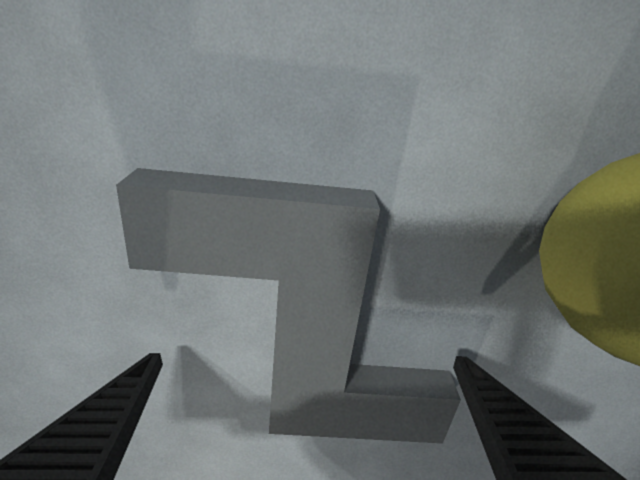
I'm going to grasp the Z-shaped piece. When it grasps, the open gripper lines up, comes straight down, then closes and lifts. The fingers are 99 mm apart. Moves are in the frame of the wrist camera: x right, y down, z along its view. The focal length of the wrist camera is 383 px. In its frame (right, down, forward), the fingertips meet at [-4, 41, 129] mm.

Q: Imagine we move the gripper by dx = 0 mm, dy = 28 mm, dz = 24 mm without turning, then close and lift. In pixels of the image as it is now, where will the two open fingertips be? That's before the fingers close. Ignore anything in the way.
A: [186, 410] and [433, 412]

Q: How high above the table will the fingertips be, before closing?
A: 4 mm

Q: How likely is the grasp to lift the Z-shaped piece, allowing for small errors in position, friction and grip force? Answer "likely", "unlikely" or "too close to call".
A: unlikely

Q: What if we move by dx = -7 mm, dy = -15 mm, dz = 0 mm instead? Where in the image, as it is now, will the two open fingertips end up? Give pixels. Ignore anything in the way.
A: [139, 314] and [432, 318]

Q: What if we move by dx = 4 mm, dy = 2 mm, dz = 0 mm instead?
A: [172, 363] and [464, 366]

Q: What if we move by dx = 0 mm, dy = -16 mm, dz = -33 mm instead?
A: [107, 337] and [499, 341]

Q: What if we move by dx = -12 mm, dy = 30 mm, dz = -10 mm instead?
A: [110, 465] and [427, 466]
